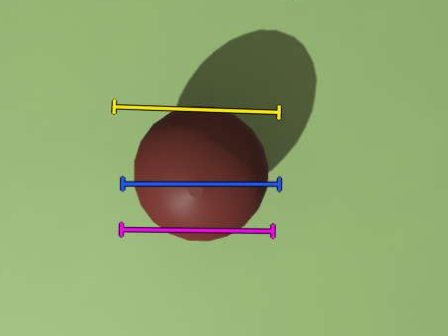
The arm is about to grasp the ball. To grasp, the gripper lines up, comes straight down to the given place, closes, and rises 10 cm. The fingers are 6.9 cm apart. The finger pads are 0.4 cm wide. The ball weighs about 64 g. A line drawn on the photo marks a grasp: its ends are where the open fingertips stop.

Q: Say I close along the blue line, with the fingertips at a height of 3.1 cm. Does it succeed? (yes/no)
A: yes
